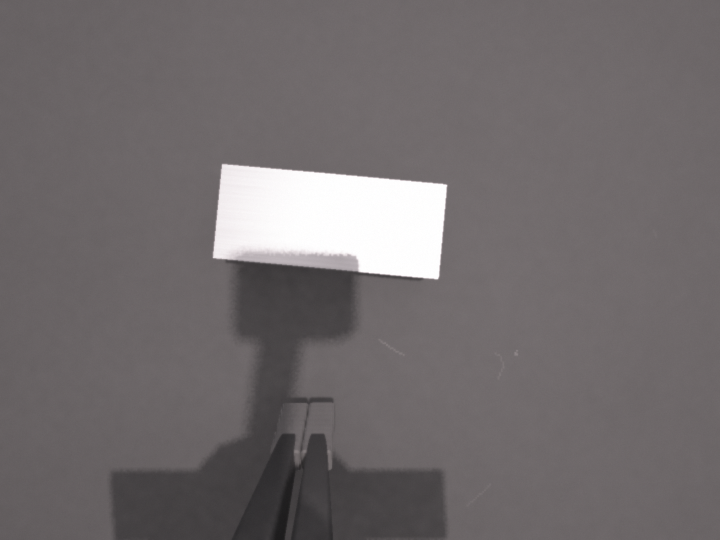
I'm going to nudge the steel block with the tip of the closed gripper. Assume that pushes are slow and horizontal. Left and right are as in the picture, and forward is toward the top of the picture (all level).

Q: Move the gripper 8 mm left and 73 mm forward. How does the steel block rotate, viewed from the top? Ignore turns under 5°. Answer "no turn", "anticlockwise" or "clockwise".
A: clockwise

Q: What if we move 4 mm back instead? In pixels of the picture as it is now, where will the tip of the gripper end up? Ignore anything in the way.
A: (309, 423)
